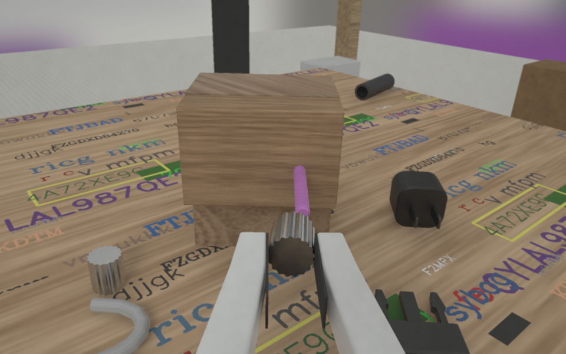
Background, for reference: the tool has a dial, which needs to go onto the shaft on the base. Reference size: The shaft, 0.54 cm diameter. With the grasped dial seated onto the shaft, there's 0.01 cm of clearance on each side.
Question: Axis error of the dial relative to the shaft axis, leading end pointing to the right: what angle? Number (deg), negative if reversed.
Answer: +3
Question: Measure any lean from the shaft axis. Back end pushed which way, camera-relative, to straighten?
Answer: Away from the camera.
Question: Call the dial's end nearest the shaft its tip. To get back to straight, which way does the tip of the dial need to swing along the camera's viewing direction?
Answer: Toward the camera
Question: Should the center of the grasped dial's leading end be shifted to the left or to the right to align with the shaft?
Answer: right
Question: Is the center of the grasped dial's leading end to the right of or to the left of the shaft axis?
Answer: left
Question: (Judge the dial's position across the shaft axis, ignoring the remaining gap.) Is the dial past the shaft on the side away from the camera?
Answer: Yes
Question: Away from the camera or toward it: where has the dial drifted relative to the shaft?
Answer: Away from it
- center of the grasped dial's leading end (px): (293, 230)
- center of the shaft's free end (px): (302, 213)
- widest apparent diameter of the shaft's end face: 11 px
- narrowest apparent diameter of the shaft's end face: 9 px
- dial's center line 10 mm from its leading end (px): (291, 245)
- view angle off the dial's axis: 30 deg
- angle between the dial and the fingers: 6 deg
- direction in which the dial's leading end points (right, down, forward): [0.06, -0.39, 0.92]
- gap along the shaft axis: 9.6 mm
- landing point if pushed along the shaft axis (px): (292, 216)
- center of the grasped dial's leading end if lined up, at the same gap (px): (303, 227)
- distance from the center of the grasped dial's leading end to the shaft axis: 4.0 mm
